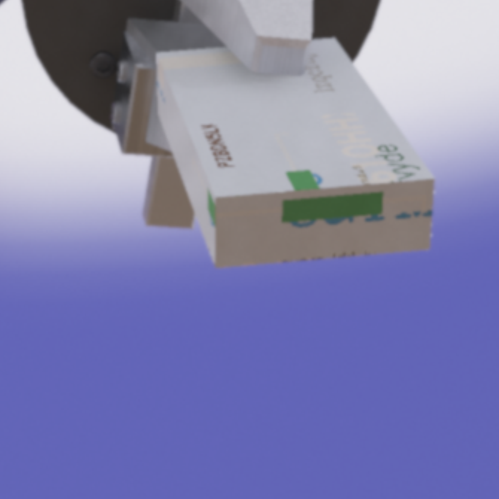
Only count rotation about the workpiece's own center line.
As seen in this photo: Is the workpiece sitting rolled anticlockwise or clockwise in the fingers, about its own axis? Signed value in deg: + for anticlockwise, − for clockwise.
9.7
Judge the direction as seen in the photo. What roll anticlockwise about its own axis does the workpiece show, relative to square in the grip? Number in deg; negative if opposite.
9.7
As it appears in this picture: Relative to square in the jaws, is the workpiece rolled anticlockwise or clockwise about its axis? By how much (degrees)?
anticlockwise, 9.7°
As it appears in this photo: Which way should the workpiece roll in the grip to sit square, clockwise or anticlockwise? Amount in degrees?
clockwise, 9.7°
